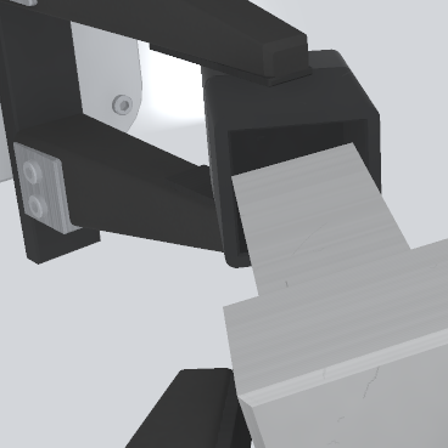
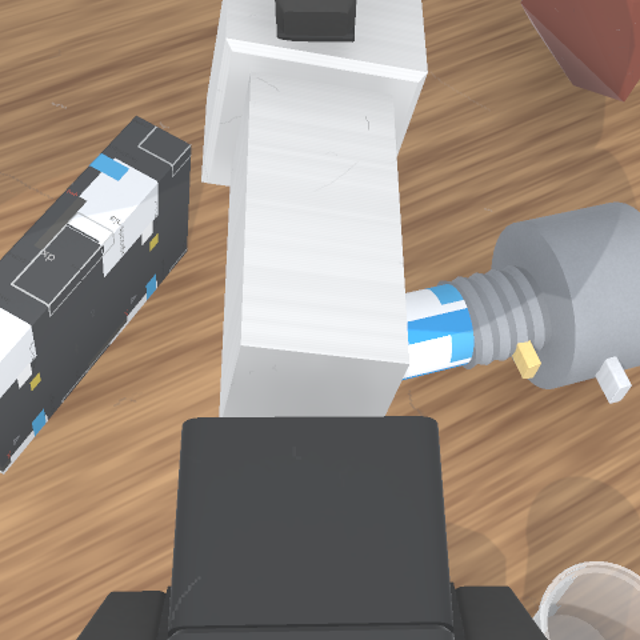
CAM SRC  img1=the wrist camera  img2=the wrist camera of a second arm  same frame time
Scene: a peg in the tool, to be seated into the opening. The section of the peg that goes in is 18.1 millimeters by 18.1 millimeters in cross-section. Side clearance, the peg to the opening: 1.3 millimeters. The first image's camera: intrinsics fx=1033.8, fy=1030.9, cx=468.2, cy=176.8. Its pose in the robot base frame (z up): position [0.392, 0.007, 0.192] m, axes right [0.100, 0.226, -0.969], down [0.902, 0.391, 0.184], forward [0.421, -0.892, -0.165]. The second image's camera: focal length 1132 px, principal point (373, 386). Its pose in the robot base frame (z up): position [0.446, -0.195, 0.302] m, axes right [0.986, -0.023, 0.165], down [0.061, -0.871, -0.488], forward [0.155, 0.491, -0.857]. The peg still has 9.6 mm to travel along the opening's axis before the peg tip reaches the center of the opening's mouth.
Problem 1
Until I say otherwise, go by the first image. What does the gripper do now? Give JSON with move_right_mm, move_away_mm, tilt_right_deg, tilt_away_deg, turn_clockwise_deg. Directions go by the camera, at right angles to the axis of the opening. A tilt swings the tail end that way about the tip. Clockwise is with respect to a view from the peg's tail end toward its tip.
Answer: {"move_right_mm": 0.5, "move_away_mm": 0.2, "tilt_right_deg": 0, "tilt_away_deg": 0, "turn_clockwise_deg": 11}

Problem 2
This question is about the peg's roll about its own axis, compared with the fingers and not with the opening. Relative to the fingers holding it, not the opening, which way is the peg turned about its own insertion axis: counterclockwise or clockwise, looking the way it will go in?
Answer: Counterclockwise

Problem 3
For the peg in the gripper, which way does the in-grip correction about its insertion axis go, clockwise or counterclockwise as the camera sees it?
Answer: clockwise

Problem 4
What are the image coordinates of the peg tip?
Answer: (307, 213)

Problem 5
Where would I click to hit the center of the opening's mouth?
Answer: (302, 188)

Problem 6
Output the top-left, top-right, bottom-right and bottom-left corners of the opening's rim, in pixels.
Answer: (230, 132), (365, 121), (368, 239), (240, 254)

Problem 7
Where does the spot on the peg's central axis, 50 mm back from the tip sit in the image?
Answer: (378, 404)

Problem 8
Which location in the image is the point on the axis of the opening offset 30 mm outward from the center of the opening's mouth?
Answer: (335, 276)

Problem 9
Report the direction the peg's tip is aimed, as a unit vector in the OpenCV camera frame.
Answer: [-0.29, -0.38, 0.88]

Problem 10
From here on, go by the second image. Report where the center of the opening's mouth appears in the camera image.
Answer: (311, 478)

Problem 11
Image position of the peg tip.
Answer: (309, 400)

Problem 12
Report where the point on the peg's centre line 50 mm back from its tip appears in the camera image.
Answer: (308, 89)

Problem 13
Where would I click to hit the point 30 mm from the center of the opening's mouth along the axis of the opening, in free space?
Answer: (310, 261)

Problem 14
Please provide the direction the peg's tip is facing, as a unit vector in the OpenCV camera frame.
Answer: [0.03, 0.84, -0.55]

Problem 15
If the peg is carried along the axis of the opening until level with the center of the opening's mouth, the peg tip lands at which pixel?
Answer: (310, 476)

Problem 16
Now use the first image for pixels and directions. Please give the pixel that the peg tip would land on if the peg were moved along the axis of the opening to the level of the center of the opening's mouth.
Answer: (298, 188)
